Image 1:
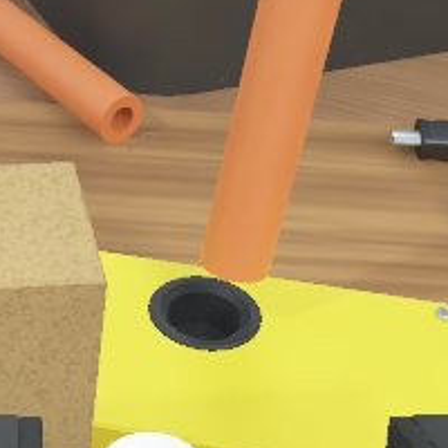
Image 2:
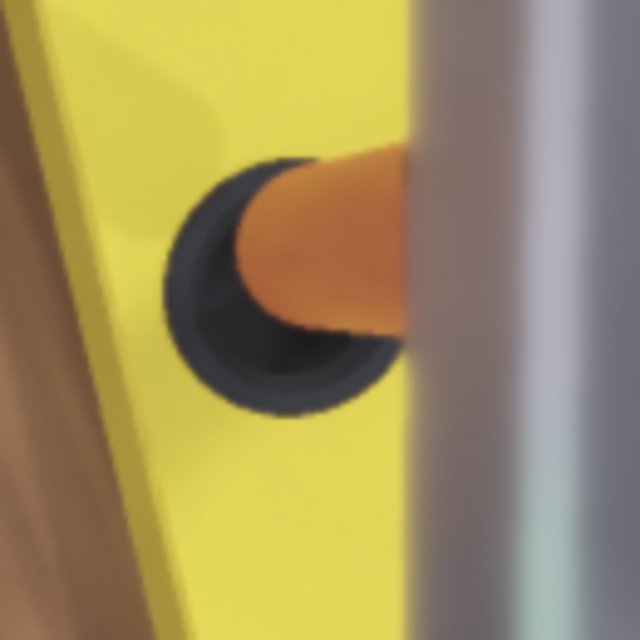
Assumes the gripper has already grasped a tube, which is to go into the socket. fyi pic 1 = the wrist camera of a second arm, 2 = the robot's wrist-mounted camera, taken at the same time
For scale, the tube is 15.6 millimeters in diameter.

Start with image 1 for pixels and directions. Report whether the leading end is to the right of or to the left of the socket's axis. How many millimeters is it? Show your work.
Leading end at x=234, y=265, socket at x=205, y=309
Gap along the axis ≈ 13.2 mm
Pushed straight in, it lands at x=225, y=310
Its miss has a component of 20.2 px right
Scale that way ≈ 4.36 px/mm
Offset = 20.2 / 4.36 = 4.6 mm
=> Right, 4.6 mm

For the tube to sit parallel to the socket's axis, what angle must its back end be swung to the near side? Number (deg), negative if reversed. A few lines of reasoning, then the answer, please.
Leading end at x=234, y=265
50 mm back along its center line: x=287, y=50
If it were straight, that would be at x=272, y=64
The difference has a component of 18.3 px to the far side
At about 2.34 px/mm, that's 18.3 / 2.34 = 7.8 mm
Its back end leans asin(7.8 / 50) = 9° that way, so its leading end points to the near side
=> 9

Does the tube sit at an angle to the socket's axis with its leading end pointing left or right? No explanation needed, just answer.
Left
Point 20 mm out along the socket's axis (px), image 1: x=217, y=240
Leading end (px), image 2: x=321, y=245
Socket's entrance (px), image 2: x=295, y=288
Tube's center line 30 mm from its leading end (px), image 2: x=387, y=240
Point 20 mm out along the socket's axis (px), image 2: x=368, y=291
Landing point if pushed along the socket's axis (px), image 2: x=275, y=245

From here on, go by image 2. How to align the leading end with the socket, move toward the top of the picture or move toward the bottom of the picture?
Down

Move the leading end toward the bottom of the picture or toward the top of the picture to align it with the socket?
Down
